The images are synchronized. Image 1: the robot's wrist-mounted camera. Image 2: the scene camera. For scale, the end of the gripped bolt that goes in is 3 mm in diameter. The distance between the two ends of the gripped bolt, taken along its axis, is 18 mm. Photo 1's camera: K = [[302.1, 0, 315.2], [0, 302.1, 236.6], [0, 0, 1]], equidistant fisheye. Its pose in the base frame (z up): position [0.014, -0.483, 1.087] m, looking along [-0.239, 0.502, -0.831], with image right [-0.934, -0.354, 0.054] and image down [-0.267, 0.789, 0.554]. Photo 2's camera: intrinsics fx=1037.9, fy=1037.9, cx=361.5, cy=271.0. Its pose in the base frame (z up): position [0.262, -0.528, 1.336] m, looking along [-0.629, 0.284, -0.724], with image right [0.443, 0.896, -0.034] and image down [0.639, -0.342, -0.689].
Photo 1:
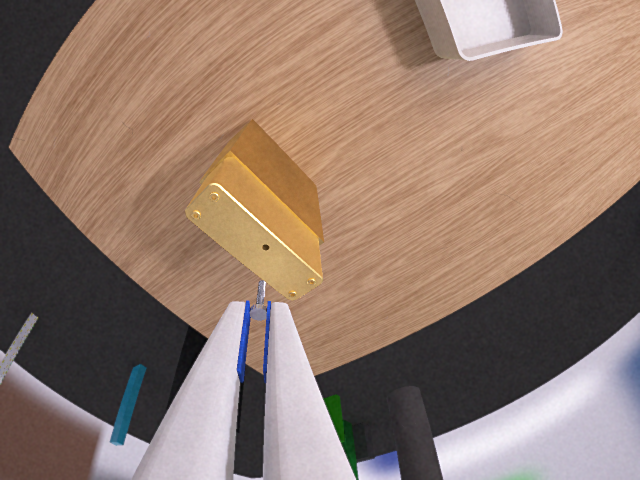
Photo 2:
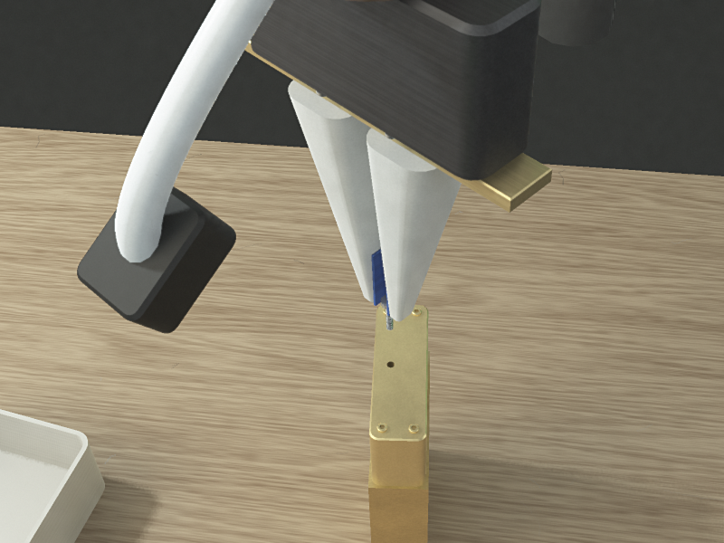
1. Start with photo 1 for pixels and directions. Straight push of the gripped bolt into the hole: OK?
Yes. It's lined up and straight, so push it straight in.
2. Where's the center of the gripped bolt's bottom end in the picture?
x=262, y=282
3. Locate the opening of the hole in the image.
x=265, y=247
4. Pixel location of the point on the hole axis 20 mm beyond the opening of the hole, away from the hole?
x=262, y=274
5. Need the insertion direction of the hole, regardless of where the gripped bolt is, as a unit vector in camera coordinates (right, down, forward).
[-0.05, -0.55, 0.83]
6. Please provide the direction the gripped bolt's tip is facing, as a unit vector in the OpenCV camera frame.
[-0.06, -0.55, 0.83]
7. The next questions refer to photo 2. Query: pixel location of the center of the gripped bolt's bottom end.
x=389, y=328
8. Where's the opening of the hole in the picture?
x=390, y=364
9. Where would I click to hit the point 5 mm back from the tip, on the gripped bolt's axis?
x=389, y=320
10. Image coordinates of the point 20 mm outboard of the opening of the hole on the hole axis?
x=390, y=335
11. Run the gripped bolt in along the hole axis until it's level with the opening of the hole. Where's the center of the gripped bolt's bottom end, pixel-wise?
x=390, y=363
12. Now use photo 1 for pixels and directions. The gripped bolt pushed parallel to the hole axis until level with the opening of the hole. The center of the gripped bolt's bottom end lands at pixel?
x=266, y=248
